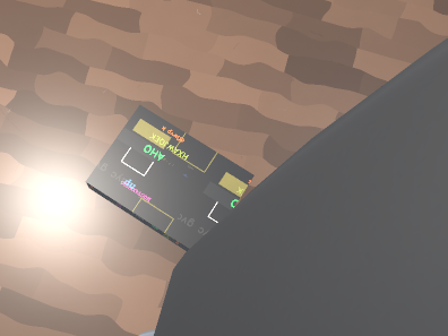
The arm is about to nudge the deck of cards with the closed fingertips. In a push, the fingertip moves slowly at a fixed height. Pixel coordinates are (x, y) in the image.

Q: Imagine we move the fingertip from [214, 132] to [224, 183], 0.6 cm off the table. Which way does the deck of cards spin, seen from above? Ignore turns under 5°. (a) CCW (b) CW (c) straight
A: b
